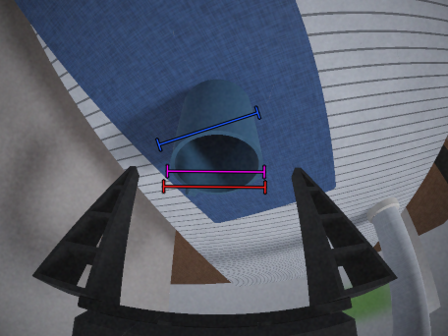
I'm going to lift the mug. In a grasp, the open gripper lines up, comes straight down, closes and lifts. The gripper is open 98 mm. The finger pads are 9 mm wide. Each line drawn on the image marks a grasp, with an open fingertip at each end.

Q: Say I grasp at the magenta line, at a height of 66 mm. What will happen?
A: It's held firmly, and lifts cleanly.
